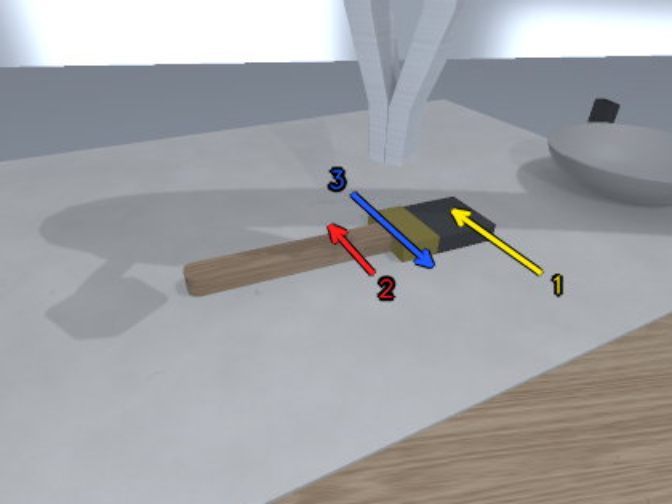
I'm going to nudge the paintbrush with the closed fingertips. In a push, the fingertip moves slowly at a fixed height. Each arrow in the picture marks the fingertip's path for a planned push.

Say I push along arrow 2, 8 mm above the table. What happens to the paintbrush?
It slides, and turns clockwise by about 30° (seen from above).
